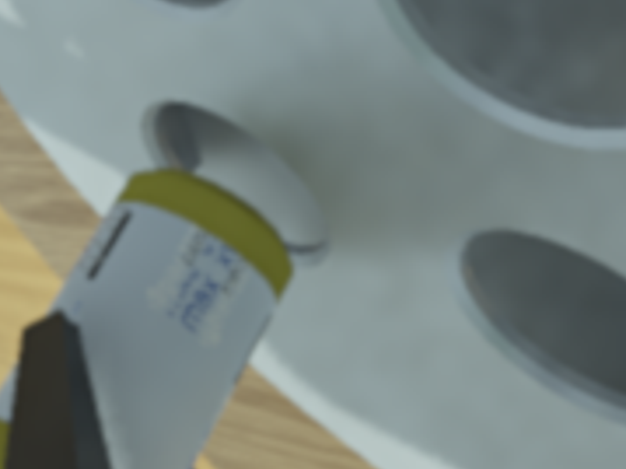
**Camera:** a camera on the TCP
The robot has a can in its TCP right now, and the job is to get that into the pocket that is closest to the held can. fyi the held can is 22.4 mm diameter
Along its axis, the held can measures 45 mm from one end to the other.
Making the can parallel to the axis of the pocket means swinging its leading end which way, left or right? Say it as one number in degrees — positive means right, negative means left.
+9
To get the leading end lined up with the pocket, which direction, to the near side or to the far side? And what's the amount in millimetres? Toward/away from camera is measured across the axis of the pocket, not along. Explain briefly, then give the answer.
Leading end at [215, 214], pocket at [230, 184]
Gap along the axis ≈ 4.2 mm
Pushed straight in, it lands at [235, 191]
Its miss has a component of 2.1 px to the far side
Scale that way ≈ 3.51 px/mm
Offset = 2.1 / 3.51 = 0.6 mm
Final answer: 0.6 mm to the near side
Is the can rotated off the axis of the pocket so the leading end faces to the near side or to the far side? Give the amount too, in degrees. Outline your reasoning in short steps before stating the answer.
If it were straight, the can would be seen about 65° from end-on
It's seen about 69° from end-on
Its back end leans 69 - 65 = 4° to the far side, so its leading end points to the near side
Final answer: 4 degrees to the near side
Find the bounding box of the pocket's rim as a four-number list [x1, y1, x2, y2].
[147, 107, 321, 260]
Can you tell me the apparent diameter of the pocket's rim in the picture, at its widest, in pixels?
214
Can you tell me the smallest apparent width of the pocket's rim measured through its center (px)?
89
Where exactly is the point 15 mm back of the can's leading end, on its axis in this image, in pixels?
[156, 317]
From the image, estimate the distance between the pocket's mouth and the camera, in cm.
17.0 cm
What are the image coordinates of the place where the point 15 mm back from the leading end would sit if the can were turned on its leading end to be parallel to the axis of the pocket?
[141, 303]
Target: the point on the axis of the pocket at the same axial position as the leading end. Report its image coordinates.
[211, 208]
